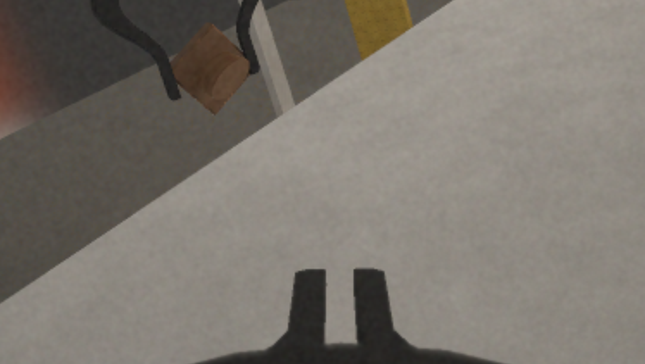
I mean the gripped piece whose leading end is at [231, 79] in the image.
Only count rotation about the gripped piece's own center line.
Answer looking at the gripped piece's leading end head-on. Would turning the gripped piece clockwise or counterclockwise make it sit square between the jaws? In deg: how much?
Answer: 32 degrees clockwise

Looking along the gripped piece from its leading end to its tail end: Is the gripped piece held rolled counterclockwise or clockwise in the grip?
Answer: counterclockwise

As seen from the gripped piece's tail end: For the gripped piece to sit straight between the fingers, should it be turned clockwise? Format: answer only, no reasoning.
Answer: no

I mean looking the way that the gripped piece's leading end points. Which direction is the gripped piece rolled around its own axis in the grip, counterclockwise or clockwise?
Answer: clockwise
